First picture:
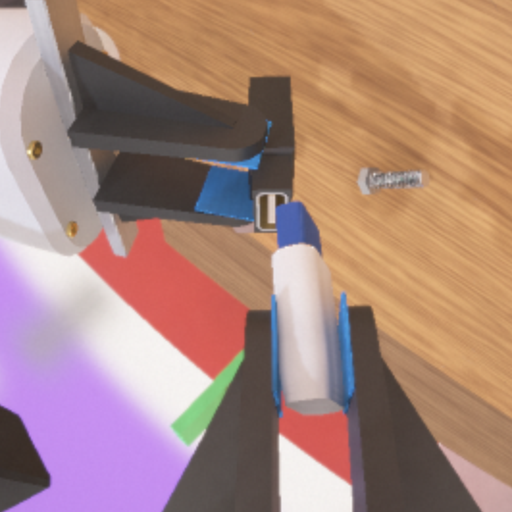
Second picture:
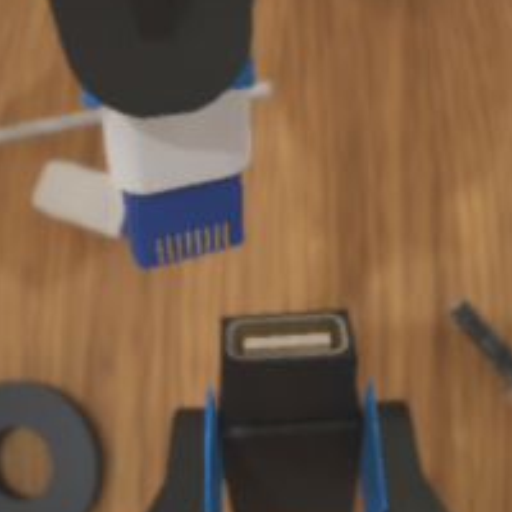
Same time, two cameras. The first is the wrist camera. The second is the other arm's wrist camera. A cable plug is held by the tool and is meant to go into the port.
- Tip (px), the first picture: (298, 220)
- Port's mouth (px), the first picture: (272, 212)
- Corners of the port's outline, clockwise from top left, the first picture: (259, 194), (285, 193), (283, 229), (260, 229)
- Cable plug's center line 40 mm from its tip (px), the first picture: (315, 402)
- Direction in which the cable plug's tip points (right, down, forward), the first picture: [-0.06, -0.79, 0.61]
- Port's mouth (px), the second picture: (286, 336)
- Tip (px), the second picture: (187, 245)
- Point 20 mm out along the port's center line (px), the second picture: (282, 207)
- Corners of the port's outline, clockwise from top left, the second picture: (232, 323), (338, 317), (344, 349), (232, 356)
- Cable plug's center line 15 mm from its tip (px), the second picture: (178, 138)
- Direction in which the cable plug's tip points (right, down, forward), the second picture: [0.00, 0.82, 0.57]
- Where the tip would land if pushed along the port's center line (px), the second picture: (197, 314)
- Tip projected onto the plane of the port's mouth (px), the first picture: (295, 180)
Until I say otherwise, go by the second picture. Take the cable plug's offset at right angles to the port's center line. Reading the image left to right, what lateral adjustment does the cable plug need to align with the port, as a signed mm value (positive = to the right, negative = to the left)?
+12 mm
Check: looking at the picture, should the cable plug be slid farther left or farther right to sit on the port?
Farther right
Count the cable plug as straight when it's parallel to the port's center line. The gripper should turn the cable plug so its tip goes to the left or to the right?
So the tip goes to the right.
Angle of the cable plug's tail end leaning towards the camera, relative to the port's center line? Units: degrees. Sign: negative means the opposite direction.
-2
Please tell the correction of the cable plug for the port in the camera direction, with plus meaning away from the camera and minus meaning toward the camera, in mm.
-6 mm
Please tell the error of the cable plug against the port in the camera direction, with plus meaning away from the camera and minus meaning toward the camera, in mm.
+6 mm
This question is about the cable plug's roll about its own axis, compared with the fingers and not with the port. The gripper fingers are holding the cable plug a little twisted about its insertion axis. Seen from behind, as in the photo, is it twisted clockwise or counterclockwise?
Counterclockwise
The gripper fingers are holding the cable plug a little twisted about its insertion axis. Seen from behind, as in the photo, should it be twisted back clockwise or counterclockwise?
Clockwise
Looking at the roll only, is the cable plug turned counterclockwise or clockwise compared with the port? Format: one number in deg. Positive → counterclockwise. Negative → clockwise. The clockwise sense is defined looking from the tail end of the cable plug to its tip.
22
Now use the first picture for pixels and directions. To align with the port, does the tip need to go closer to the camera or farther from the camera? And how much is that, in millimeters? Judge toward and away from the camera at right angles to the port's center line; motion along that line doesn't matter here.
Farther, 12 mm
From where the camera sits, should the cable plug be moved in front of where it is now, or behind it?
behind
